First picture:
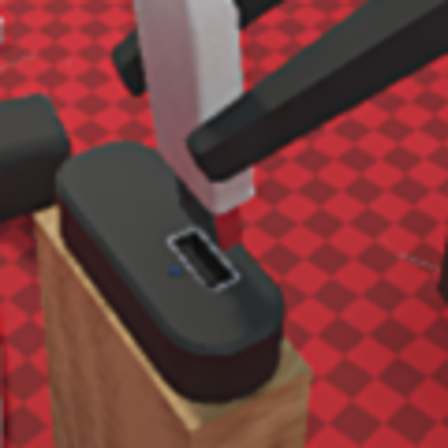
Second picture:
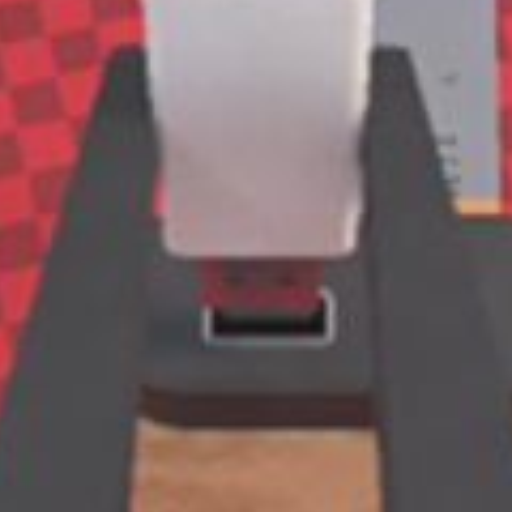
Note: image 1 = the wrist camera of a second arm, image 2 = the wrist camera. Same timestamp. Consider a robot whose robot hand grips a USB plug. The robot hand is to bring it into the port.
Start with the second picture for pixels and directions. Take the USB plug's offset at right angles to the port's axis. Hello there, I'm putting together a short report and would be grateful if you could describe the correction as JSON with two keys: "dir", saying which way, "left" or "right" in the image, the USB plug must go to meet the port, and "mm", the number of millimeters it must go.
{"dir": "right", "mm": 0.9}

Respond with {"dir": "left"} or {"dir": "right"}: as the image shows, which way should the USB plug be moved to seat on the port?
{"dir": "right"}

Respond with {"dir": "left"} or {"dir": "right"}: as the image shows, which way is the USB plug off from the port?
{"dir": "left"}

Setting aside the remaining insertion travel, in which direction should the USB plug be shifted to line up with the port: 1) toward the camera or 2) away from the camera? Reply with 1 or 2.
2

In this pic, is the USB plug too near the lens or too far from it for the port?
Too near

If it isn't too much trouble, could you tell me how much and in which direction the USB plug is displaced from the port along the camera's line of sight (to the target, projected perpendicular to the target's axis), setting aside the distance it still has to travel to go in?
0.8 mm toward the camera

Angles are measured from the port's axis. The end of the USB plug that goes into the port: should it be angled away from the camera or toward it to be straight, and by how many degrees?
Away from the camera, 8°
